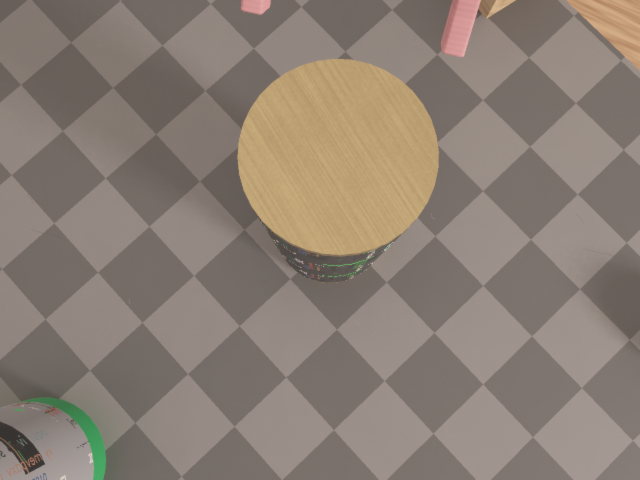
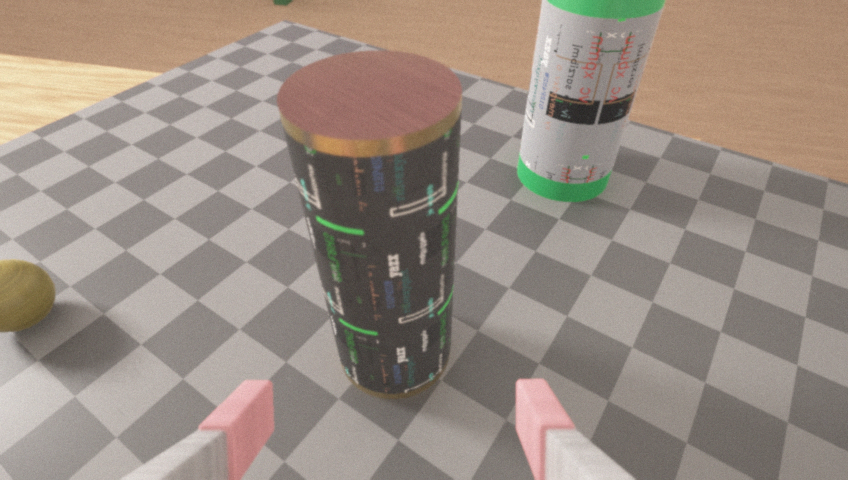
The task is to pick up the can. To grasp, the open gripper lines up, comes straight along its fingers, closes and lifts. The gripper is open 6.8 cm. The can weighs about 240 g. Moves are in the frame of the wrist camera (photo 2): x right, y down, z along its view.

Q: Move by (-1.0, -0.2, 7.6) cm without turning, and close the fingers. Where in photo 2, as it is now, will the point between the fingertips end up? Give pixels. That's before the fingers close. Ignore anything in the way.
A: (382, 340)

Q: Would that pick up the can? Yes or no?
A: Yes

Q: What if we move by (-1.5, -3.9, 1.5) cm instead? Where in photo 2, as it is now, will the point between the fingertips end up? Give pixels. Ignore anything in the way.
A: (350, 263)
